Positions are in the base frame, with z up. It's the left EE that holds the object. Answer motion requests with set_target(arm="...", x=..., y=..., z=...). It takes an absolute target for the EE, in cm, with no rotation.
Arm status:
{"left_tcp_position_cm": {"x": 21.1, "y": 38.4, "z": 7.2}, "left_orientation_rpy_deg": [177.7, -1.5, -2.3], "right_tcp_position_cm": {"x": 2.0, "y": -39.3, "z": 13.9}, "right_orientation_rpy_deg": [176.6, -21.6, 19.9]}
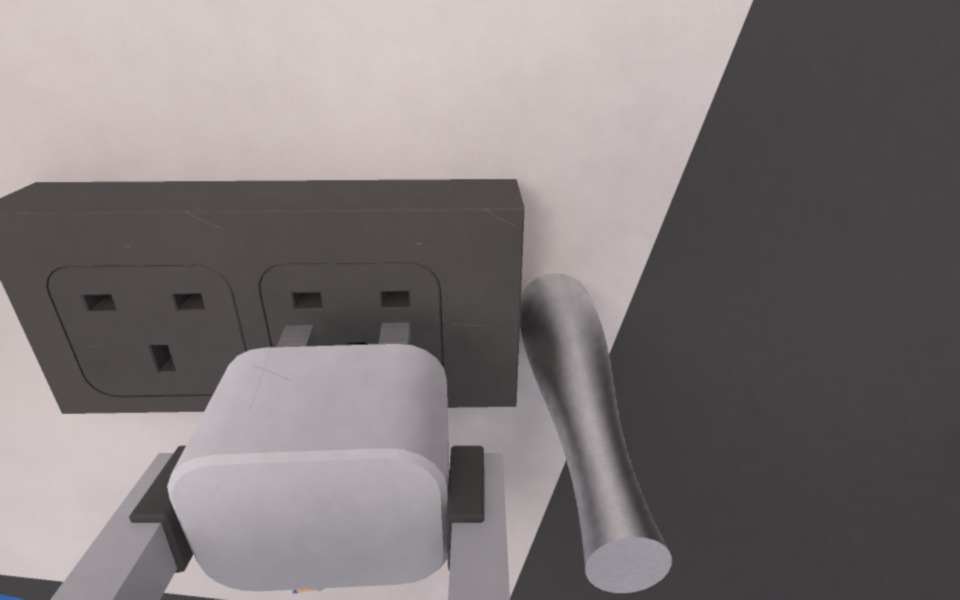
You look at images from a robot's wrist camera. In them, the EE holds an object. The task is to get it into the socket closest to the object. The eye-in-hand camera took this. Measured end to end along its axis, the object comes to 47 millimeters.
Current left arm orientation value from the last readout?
[177.7, -1.5, -2.3]
